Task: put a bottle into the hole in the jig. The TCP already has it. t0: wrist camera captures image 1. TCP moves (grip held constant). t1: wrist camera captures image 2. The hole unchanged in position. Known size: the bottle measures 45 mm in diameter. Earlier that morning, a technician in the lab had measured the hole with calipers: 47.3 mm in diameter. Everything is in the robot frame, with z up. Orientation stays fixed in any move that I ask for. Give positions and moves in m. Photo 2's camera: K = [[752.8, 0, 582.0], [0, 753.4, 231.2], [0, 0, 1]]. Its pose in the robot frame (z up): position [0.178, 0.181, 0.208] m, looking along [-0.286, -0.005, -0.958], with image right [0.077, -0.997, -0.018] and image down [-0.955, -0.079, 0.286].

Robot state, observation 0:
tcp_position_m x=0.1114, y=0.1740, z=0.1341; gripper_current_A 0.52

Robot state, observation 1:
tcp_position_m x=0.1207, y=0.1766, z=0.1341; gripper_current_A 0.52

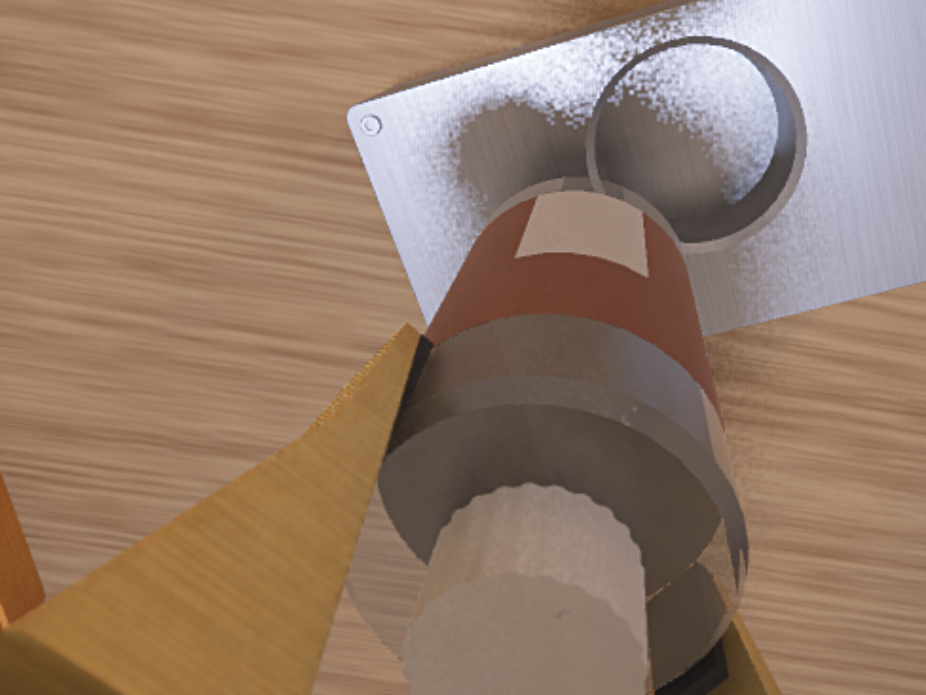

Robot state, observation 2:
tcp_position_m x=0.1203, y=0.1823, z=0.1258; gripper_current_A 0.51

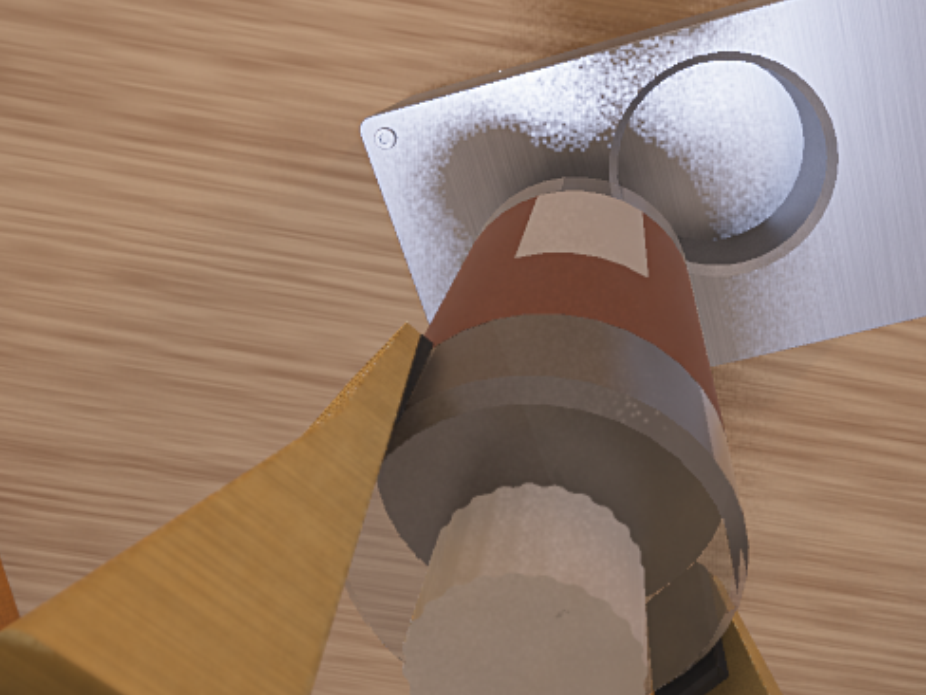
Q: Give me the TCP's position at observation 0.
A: x=0.1114, y=0.1740, z=0.1341

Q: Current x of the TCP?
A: 0.1203 m

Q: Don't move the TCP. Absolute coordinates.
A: x=0.1203, y=0.1823, z=0.1258
